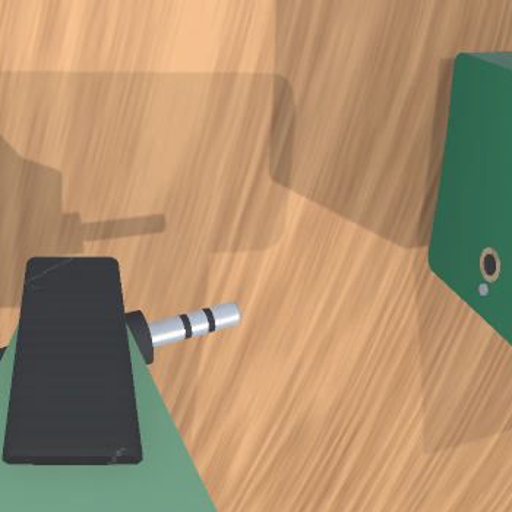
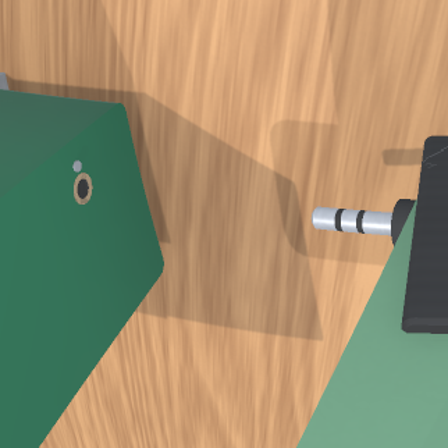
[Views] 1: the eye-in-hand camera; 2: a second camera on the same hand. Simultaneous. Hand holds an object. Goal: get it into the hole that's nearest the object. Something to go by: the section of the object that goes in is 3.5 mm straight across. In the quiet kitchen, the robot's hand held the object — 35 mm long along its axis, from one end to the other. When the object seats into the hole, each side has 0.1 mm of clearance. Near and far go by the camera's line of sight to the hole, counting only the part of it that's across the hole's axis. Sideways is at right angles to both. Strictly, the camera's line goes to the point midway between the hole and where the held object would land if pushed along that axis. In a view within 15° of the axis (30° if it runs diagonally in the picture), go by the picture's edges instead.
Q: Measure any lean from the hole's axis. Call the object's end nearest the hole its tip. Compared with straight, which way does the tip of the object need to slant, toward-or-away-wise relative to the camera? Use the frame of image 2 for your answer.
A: Toward the camera
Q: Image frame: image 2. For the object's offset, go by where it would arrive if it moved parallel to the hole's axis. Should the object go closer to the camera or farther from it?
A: Farther
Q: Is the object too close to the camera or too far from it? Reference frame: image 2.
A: Too close
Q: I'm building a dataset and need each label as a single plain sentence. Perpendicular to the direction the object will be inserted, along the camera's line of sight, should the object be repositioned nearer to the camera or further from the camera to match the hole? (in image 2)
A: It should be repositioned further from the camera.
